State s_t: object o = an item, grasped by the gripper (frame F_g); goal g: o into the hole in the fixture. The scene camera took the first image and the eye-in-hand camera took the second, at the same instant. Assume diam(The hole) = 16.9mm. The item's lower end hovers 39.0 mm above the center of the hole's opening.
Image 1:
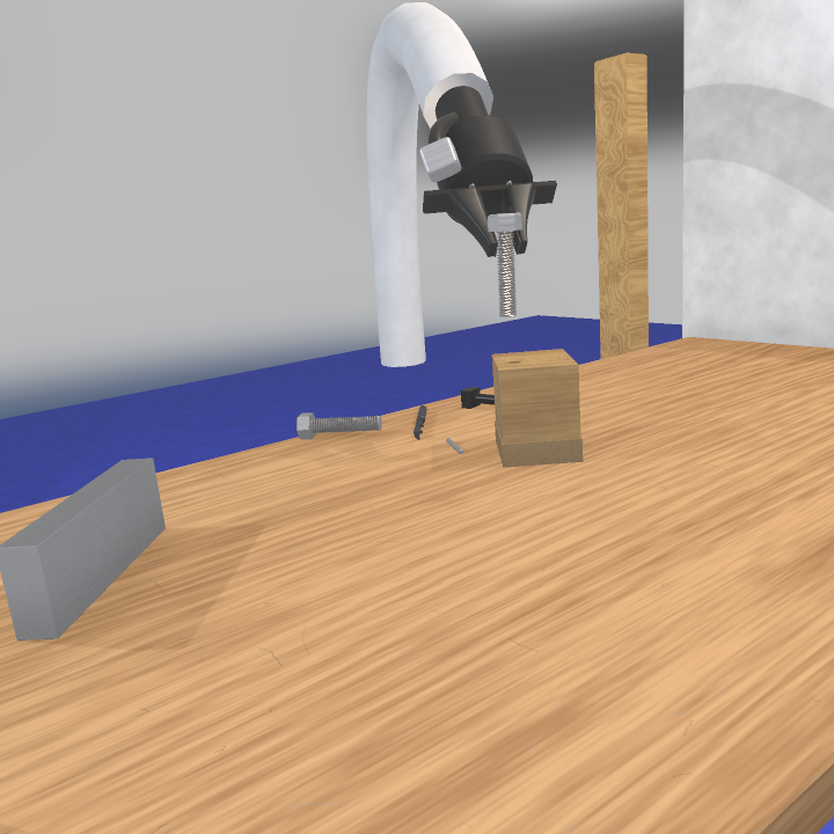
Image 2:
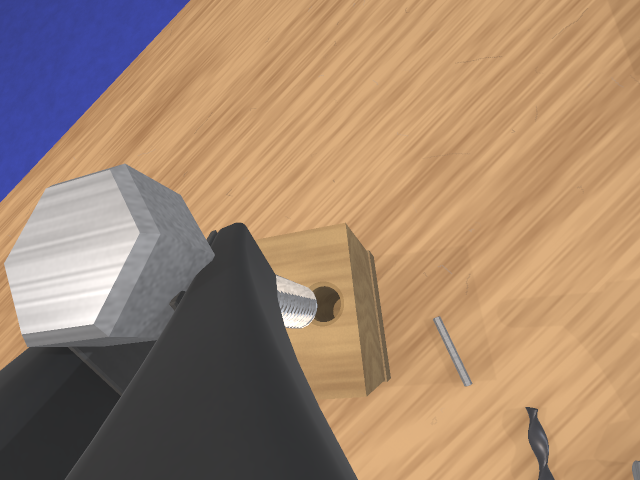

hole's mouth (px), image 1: x=512, y=361
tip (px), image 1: x=508, y=316
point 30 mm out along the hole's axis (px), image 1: x=511, y=327
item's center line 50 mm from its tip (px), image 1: x=506, y=257
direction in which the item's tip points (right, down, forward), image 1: [0.06, 0.96, 0.27]
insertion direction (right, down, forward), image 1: [0.08, 0.96, 0.25]
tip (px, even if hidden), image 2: x=297, y=306
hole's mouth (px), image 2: x=322, y=303
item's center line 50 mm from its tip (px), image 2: x=218, y=286
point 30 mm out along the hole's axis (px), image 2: x=300, y=296
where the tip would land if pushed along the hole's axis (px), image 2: x=327, y=313
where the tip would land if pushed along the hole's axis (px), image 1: x=510, y=360

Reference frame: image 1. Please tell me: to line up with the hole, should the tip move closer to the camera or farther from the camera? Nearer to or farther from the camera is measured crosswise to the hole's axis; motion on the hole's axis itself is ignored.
closer

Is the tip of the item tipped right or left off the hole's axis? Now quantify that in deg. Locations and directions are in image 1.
left, 1 deg

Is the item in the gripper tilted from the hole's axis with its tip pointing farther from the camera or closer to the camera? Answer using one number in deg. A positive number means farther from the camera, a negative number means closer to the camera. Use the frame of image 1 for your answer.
1

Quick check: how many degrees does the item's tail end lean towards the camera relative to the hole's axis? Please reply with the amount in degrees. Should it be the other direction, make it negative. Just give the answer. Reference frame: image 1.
1
